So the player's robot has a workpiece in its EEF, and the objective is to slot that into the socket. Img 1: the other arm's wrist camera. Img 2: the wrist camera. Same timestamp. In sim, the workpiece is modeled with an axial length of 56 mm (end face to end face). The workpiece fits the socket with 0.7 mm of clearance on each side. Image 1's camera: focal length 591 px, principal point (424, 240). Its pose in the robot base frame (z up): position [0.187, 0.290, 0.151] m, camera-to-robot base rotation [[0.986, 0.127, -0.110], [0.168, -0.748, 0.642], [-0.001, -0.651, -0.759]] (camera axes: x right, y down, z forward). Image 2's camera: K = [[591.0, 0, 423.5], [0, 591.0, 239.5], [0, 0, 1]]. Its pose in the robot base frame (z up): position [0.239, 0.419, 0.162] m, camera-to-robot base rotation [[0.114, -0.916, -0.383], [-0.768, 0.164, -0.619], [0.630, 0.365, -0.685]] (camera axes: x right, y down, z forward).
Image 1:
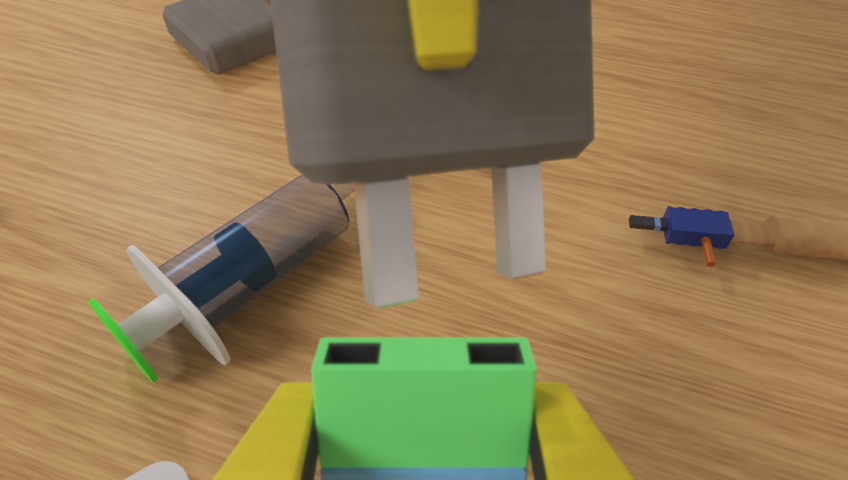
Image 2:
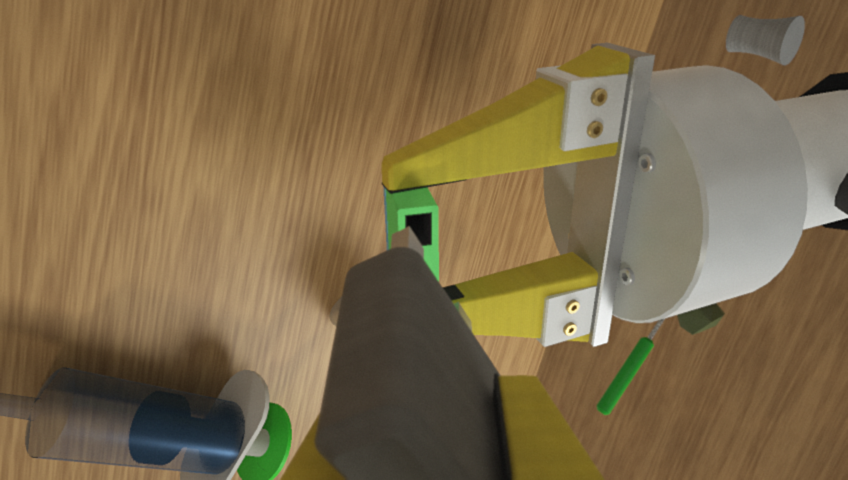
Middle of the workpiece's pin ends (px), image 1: (460, 288)
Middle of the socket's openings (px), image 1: (424, 353)
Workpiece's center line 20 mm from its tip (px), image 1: (451, 150)
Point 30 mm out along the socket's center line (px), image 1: (424, 164)
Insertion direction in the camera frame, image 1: [0.00, 0.93, 0.38]
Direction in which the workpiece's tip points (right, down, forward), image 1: [0.07, 0.98, 0.17]
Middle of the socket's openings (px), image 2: (419, 271)
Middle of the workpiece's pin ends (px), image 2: (433, 278)
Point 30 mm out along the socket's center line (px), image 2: (451, 352)
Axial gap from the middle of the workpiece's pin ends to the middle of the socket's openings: 11.6 mm
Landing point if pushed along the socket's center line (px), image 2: (422, 251)
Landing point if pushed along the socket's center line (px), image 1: (458, 356)
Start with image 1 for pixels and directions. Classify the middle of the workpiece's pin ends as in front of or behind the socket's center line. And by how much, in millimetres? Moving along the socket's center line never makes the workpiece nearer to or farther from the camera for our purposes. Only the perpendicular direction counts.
In front, 0.5 mm
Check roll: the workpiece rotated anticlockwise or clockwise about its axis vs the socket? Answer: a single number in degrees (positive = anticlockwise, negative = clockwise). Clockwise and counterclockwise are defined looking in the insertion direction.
27.9
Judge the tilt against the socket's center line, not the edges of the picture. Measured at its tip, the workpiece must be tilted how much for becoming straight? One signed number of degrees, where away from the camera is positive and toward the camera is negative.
+12.0°
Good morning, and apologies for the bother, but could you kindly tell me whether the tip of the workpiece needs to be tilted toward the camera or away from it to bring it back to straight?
Away
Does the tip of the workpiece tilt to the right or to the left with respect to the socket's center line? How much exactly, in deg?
Right, 4.7 deg
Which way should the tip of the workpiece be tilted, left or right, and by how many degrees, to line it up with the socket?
Left, 4.7 degrees
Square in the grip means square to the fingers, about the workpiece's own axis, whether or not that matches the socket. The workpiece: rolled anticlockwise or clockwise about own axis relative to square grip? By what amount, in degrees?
Anticlockwise, 26.8 deg
